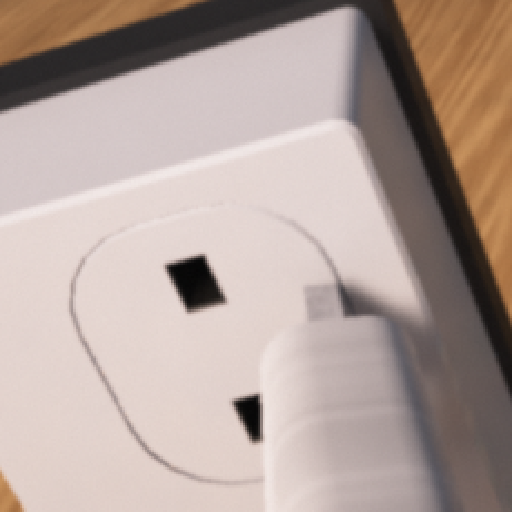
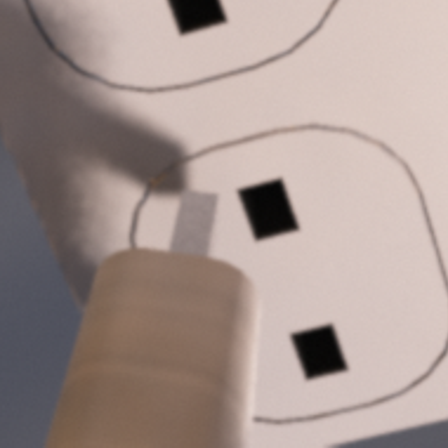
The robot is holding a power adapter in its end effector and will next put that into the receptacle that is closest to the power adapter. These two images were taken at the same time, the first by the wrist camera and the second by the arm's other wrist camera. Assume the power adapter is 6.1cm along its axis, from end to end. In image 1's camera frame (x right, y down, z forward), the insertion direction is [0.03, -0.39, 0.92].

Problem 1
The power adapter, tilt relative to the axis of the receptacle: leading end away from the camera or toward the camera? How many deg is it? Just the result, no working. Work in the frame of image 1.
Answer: away, 5°
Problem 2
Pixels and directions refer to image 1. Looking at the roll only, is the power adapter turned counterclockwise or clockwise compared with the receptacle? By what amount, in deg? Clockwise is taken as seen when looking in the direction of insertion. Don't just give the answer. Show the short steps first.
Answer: Across its leading end, its midline runs from [304, 382] to [336, 379]
Matched to the receptacle, that would run from [305, 386] to [335, 374]
So it's rolled about 19° clockwise
=> clockwise, 19°
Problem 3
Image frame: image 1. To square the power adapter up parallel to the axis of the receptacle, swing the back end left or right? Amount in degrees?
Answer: left, 10°
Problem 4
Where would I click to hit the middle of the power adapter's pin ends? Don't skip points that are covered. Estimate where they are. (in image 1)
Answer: [320, 380]
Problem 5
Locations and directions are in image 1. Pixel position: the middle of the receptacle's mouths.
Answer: [229, 352]
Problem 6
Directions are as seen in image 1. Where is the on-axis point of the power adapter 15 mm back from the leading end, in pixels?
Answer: [335, 467]
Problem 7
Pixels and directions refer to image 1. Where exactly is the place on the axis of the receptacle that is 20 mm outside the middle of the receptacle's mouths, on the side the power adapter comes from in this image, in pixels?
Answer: [203, 477]
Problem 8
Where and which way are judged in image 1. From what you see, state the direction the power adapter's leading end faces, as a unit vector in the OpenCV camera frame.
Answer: [-0.15, -0.32, 0.93]
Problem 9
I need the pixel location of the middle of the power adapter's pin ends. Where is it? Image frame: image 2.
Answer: [197, 285]
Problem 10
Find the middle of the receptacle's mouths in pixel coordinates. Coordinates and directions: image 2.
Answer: [294, 283]
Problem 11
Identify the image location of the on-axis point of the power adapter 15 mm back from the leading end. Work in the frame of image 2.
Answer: [177, 389]
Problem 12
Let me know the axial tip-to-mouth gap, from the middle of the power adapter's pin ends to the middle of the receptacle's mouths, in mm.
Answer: 2.7 mm
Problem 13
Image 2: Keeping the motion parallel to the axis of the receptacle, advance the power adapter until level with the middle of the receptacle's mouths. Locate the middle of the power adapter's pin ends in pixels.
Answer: [196, 269]
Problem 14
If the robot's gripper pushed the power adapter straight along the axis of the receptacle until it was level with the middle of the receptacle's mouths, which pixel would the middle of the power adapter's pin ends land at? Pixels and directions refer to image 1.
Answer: [321, 365]
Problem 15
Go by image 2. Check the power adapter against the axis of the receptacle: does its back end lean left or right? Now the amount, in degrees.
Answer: left, 11°
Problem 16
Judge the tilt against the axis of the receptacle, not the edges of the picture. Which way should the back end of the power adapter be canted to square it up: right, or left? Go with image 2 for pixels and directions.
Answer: It should be canted right.
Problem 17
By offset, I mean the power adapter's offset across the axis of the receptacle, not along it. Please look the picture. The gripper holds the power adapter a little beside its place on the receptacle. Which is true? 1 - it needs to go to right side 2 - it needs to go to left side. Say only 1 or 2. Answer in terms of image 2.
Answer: 1
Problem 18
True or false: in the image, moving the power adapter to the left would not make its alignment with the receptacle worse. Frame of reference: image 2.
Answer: False
